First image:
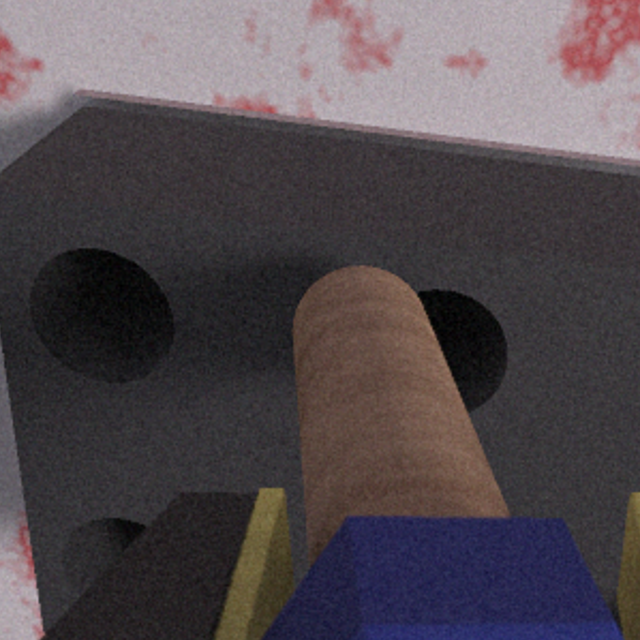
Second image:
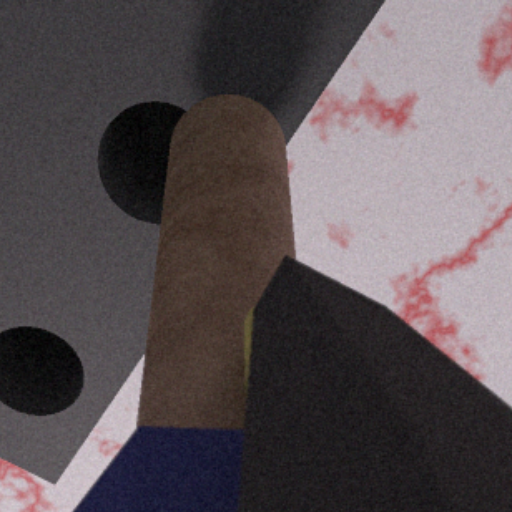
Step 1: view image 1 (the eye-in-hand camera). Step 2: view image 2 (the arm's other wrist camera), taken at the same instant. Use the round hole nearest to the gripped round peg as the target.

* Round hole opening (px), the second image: x=157, y=165
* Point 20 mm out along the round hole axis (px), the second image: x=148, y=201
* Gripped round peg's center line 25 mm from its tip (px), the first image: x=377, y=402
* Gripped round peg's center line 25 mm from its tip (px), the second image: x=226, y=234
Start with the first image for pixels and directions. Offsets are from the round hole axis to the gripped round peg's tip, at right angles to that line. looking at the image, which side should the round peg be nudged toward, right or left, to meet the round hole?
right
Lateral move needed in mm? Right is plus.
11.5 mm
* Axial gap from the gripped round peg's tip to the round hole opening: 12.1 mm
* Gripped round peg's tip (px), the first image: x=360, y=333
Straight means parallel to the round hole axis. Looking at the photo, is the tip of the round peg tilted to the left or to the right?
To the left.
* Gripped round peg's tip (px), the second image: x=228, y=153
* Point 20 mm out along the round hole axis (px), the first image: x=435, y=418
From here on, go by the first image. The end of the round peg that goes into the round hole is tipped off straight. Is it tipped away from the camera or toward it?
away
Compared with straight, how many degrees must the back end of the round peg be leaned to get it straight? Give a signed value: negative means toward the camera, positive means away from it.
+6°
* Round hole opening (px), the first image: x=438, y=356
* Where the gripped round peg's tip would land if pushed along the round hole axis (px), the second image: x=228, y=134
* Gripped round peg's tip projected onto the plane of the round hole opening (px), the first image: x=367, y=300
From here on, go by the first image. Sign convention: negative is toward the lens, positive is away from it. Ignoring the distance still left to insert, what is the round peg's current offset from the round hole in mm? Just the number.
-7.3
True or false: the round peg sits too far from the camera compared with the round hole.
False
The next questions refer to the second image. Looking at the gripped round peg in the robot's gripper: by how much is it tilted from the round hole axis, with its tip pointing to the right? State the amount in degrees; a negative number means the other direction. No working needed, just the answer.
0
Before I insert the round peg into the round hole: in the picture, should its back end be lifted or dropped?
Lifted
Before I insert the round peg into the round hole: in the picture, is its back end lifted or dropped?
Dropped
